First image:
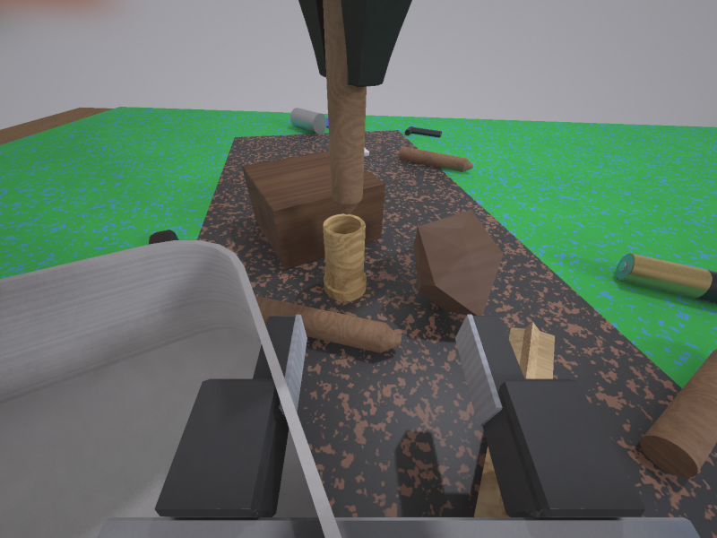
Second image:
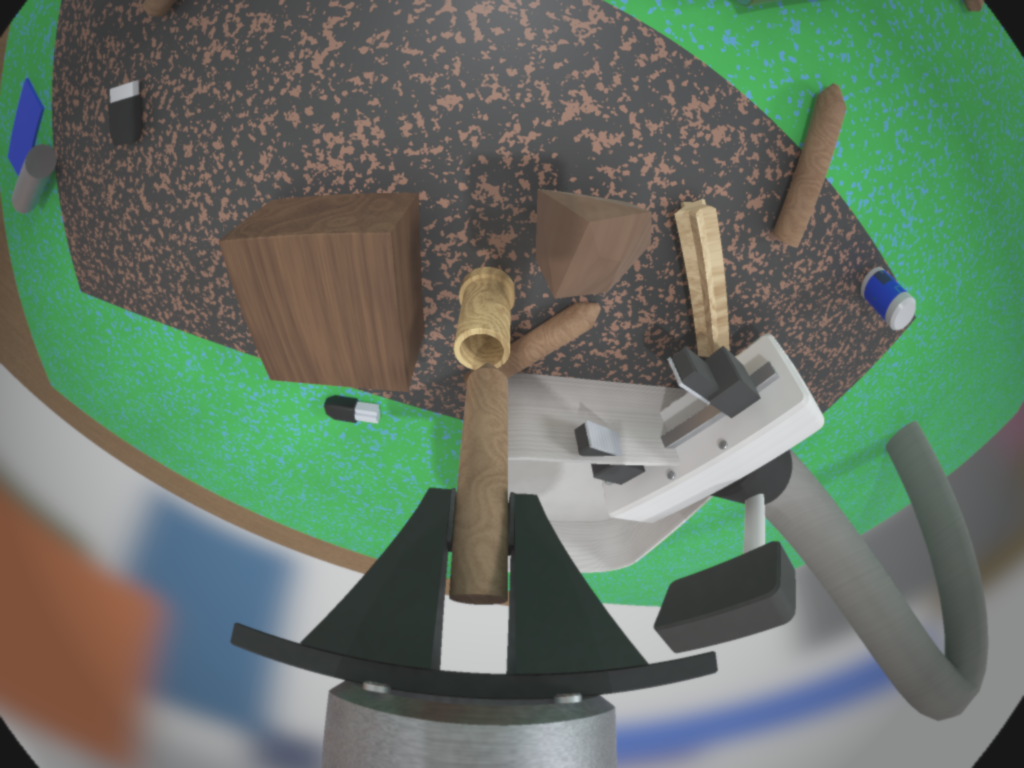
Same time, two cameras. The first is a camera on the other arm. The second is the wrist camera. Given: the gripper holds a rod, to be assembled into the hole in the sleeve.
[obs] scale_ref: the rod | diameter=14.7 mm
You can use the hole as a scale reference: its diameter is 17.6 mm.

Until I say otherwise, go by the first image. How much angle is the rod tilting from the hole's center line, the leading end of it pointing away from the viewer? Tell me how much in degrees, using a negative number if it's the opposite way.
1
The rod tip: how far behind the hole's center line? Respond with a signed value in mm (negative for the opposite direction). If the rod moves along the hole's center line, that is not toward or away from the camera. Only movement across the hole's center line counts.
-3
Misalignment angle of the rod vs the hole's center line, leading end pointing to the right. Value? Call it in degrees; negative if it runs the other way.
0
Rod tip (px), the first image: [347, 212]
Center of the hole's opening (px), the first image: [344, 224]
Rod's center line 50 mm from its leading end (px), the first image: [346, 96]
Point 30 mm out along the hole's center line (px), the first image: [343, 167]
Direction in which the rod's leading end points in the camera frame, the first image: [-0.02, 0.75, 0.66]
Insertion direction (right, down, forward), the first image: [-0.02, 0.75, 0.66]
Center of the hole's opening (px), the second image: [481, 351]
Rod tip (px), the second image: [488, 365]
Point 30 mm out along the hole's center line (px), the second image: [476, 409]
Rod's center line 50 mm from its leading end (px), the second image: [482, 484]
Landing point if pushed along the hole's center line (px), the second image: [489, 351]
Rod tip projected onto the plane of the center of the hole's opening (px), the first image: [347, 227]
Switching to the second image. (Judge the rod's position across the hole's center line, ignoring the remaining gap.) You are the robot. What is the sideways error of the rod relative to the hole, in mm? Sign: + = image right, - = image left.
+3 mm
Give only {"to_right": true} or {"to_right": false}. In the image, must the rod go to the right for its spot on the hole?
{"to_right": false}
